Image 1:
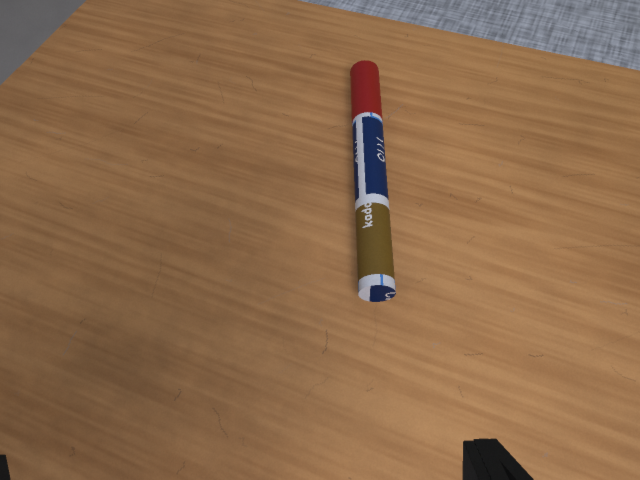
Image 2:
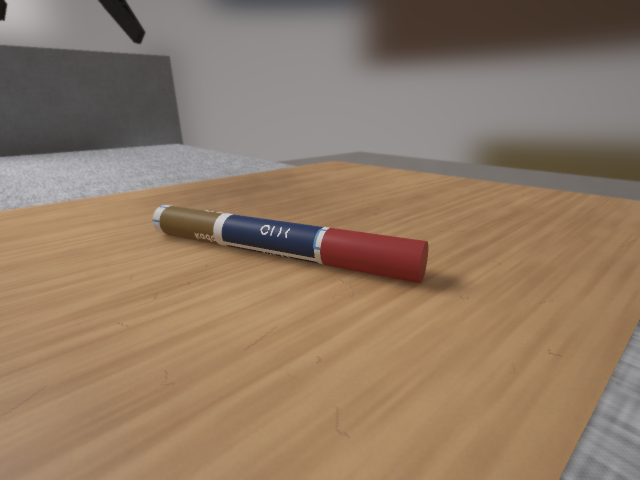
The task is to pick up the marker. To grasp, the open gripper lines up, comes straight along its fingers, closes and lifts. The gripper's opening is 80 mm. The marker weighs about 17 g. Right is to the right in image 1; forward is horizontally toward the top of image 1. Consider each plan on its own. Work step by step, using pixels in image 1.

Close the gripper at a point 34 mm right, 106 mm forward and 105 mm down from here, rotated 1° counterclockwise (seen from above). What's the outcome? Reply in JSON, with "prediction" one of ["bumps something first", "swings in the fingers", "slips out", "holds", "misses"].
Open fingertips: [283, 260] and [464, 251]
Their height above the table: 11 mm
Way in: clear.
The fingers overlap it by 13 mm from their tips.
Width at the pads: 15 mm
Once gripped, the pads press on it head-on.
Weight: about 17 g
Center of mass: [369, 166]
The pads can hold that.
Answer: {"prediction": "holds"}

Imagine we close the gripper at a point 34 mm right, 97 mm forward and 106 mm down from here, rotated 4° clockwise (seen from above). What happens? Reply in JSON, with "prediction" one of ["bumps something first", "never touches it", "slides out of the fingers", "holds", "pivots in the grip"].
Open fingertips: [284, 272] and [469, 276]
Their height above the table: 9 mm
Way in: clear.
The fingers overlap it by 11 mm from their tips.
Width at the pads: 15 mm
Once gripped, the pads press on it head-on.
Weight: about 17 g
Center of mass: [369, 166]
The pads can hold that.
Answer: {"prediction": "holds"}

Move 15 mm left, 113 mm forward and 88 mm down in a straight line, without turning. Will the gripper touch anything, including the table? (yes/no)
Path of the gripper's tip: [234, 472] to [259, 223]
Height above the table: 115 mm to 28 mm
Nothing is in the way.
Answer: no

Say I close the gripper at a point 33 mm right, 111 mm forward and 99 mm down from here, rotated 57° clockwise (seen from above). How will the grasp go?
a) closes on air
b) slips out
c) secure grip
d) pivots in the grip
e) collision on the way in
Open fingertips: [320, 180] and [432, 305]
Their height above the table: 16 mm
Way in: clear.
The fingers overlap it by 5 mm from their tips.
They meet a corner or a slope.
That's too steep for friction to hold.
Answer: b

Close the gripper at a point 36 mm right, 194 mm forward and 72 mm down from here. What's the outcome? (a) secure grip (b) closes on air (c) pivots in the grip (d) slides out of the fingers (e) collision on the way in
Open fingertips: [288, 65] and [455, 56]
Their height above the table: 43 mm
Way in: clear.
Between the pads: nothing. They close 34 mm to the side of it.
Answer: b

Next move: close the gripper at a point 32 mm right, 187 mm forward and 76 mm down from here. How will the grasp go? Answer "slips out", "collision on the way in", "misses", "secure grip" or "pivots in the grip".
Open fingertips: [279, 83] and [446, 74]
Their height above the table: 39 mm
Way in: clear.
Between the pads: nothing. They close 27 mm short of it.
Answer: misses

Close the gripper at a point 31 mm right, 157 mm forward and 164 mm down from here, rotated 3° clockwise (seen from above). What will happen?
Open fingertips: [293, 232] and [430, 232]
Their height above the table: -49 mm
Way in: a finger hits the table at [267, 275].
Answer: A finger hits the table on the way in.
